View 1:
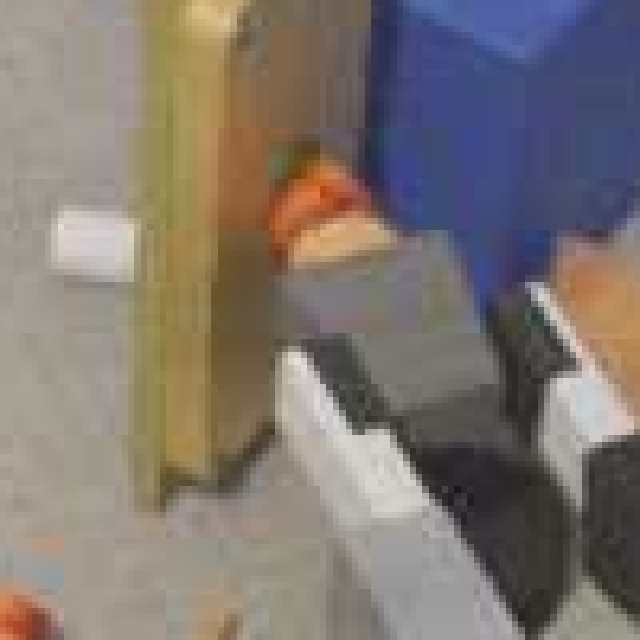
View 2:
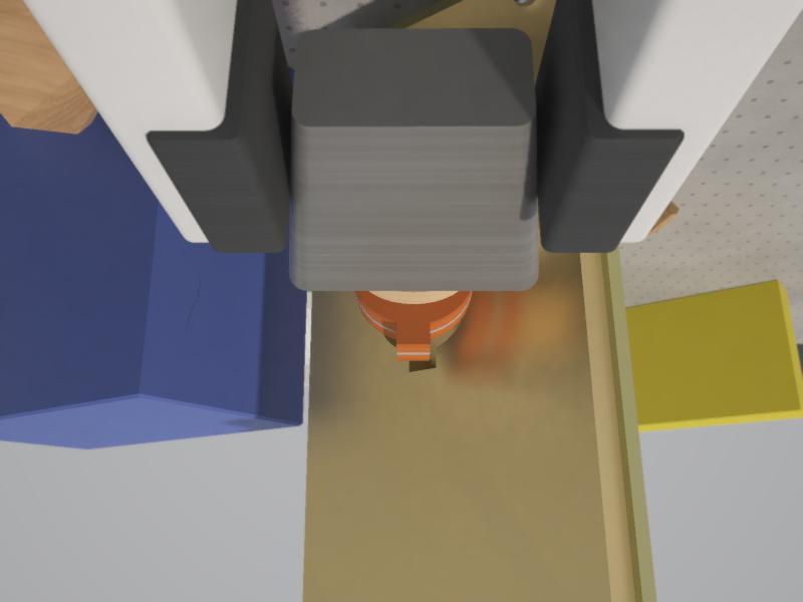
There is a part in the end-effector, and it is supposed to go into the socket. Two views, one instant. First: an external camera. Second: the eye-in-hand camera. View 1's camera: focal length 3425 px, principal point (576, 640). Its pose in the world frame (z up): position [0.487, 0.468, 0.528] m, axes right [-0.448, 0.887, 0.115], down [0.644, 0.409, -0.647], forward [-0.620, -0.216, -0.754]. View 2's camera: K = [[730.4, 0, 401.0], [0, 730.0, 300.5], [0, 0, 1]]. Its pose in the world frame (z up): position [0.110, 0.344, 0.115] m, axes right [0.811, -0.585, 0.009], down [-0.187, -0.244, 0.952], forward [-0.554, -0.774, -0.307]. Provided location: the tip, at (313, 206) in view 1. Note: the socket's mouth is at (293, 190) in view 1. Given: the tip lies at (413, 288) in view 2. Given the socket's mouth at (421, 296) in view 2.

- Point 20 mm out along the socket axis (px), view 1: (382, 229)

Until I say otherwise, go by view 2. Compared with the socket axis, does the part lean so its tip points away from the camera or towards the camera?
Away

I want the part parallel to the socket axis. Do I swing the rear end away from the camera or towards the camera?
Away
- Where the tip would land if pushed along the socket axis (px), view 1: (287, 195)
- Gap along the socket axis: 5.7 mm
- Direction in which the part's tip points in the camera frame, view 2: [0.02, 0.35, 0.94]
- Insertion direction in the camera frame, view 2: [0.58, 0.24, 0.77]

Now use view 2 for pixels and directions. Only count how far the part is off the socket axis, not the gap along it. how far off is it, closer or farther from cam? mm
closer, 2.1 mm

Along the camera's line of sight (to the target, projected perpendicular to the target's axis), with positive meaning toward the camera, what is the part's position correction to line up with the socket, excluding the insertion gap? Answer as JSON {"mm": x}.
{"mm": -2.1}

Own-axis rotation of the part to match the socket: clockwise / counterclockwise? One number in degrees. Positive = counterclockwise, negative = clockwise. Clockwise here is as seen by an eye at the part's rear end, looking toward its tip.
0
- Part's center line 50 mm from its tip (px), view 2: (413, 124)

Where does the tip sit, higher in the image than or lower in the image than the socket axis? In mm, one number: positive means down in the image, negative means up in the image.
-0.8
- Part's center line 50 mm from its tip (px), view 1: (426, 385)
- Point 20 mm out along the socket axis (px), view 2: (352, 266)
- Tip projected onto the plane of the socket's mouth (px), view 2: (431, 296)

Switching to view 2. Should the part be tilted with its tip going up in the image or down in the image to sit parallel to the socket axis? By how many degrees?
Up, 19°

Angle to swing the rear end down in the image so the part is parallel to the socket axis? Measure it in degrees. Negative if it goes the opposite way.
19

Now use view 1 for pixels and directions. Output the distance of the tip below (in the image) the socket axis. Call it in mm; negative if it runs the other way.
1.3
